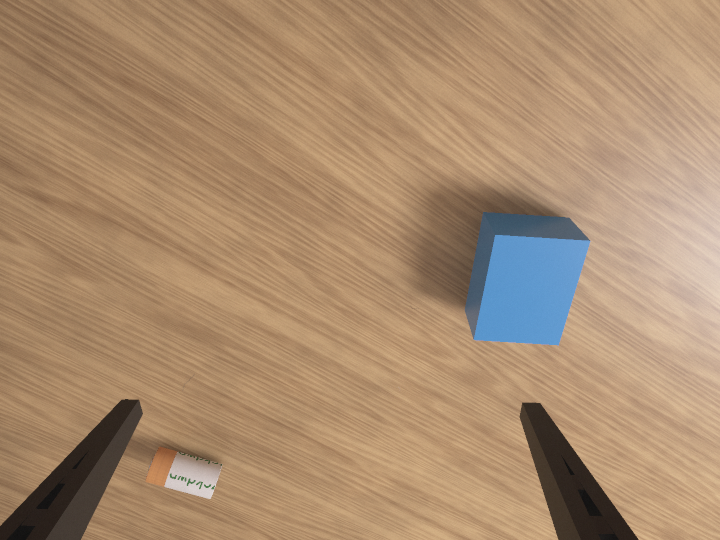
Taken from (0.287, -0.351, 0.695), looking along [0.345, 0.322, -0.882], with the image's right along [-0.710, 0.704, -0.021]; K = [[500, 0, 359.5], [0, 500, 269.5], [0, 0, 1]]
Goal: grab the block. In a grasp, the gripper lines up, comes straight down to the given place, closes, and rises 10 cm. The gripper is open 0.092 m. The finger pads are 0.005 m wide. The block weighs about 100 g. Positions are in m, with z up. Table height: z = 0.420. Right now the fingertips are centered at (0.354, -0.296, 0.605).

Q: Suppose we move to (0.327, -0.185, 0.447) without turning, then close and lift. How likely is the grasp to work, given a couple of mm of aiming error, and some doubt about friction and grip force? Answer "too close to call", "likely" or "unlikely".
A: likely

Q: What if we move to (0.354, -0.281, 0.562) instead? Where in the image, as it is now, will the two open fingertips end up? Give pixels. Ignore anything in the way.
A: (233, 338) and (514, 340)

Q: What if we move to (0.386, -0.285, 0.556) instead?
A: (172, 373) and (430, 375)

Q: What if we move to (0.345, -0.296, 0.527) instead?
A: (237, 245) and (485, 245)

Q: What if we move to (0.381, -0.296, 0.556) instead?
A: (155, 346) and (420, 348)
